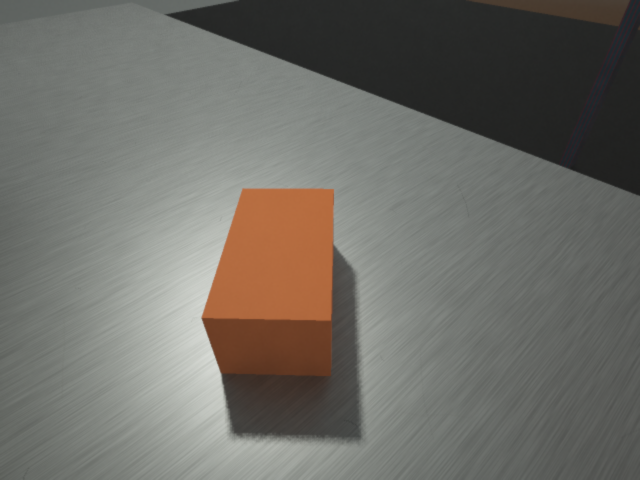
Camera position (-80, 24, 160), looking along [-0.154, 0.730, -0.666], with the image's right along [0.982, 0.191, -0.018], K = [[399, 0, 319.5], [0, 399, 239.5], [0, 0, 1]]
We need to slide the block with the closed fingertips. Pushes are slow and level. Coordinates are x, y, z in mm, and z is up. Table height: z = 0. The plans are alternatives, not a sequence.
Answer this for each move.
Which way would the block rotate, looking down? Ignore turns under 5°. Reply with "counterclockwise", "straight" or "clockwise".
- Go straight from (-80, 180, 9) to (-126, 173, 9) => counterclockwise
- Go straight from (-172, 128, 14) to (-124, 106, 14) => counterclockwise
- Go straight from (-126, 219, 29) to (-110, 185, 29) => clockwise
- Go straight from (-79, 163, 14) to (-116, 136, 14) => clockwise
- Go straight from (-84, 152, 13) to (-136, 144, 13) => clockwise
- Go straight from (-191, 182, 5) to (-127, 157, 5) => clockwise
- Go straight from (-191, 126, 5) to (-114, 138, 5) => counterclockwise
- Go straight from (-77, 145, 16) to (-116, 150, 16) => straight
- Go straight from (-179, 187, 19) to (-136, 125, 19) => counterclockwise
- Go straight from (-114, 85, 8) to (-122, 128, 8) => straight
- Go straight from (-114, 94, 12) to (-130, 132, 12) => clockwise
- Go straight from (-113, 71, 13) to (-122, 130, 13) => straight
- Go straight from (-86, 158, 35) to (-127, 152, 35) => straight
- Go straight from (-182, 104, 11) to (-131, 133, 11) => counterclockwise
